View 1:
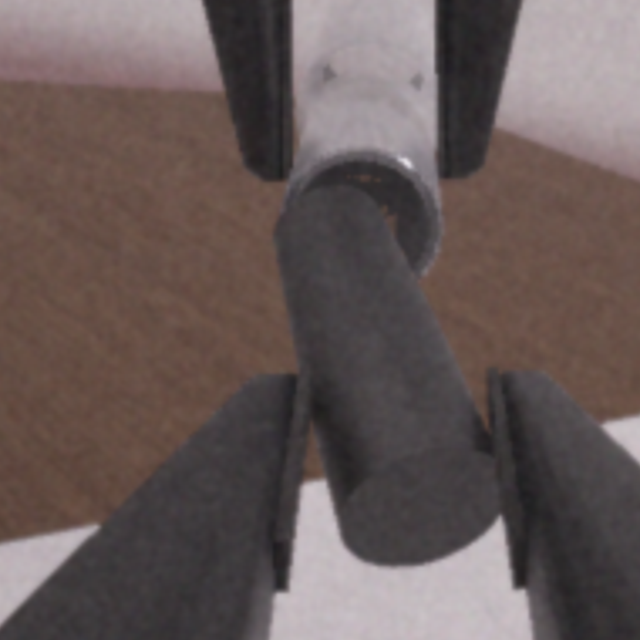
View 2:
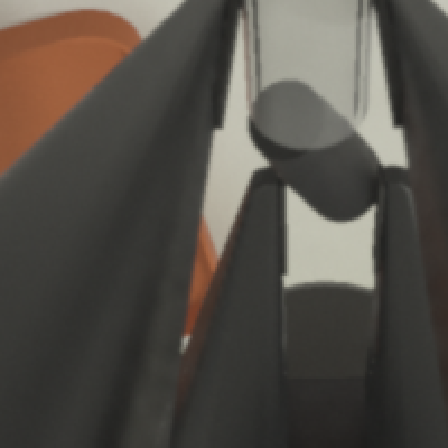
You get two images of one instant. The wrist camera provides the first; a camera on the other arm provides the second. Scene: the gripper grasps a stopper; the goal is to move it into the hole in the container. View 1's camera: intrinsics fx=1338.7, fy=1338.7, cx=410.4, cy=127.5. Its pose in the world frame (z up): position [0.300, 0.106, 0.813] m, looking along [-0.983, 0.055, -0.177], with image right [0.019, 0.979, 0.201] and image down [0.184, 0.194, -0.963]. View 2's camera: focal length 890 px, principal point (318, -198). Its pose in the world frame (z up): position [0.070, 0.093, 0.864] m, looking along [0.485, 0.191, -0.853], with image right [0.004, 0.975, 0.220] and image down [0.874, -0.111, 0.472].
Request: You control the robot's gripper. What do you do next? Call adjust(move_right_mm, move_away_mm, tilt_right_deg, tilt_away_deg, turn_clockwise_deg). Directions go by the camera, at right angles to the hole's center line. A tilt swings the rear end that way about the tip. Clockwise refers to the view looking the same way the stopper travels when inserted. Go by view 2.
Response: adjust(3.2, 0.6, -15, -23, 0)
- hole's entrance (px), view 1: (360, 227)
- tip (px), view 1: (327, 230)
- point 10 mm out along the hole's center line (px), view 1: (358, 257)
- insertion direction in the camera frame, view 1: [-0.01, -0.22, 0.98]
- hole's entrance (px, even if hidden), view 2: (308, 99)
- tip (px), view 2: (285, 119)
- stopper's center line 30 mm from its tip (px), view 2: (334, 169)
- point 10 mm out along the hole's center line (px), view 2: (308, 146)
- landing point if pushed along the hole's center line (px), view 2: (285, 103)
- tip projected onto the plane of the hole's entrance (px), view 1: (329, 221)
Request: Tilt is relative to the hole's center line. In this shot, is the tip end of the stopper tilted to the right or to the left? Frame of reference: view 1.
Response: It's tilted to the left.
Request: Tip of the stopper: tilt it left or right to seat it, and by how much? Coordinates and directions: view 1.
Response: Right by 18°
